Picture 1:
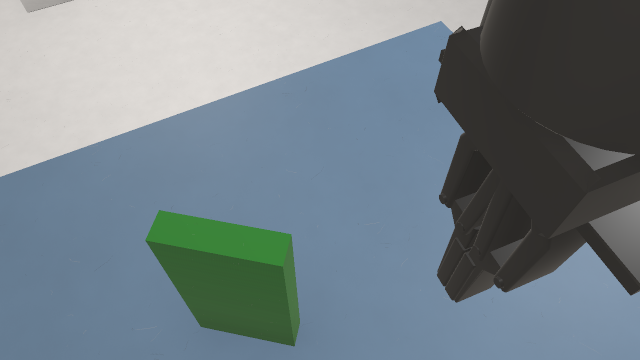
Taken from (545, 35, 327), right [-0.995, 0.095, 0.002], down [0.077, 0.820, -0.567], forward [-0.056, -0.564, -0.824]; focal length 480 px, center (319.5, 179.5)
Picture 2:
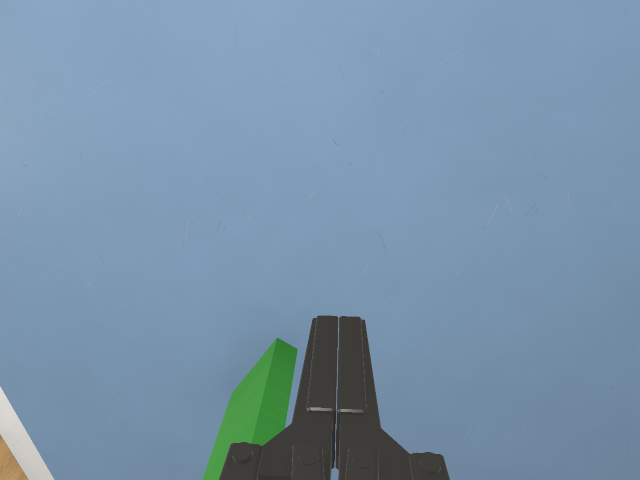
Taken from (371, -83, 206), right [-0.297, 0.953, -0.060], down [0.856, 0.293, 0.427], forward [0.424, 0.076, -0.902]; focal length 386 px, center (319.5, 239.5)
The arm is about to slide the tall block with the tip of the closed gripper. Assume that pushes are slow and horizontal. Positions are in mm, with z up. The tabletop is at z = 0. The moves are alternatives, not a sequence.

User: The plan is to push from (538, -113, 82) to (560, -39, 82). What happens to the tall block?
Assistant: It starts to tip over.

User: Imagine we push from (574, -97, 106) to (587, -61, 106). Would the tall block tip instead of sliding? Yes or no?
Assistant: Yes
